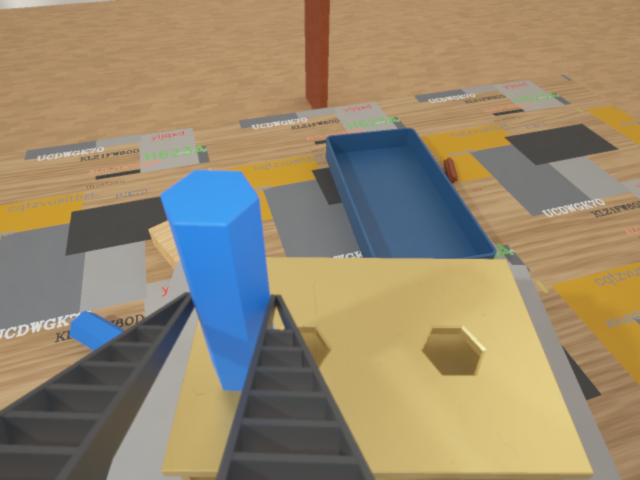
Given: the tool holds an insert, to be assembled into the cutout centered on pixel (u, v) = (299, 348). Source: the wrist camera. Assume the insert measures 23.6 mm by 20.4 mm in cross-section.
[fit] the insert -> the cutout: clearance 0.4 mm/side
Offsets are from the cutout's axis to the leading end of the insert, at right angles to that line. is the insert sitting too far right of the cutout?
no
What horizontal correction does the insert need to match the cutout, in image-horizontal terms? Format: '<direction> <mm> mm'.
right 20.7 mm
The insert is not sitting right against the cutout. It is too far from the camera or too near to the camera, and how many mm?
Too near to the camera, by 9.4 mm.
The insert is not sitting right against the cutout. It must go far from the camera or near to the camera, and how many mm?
Far from the camera, by 9.4 mm.
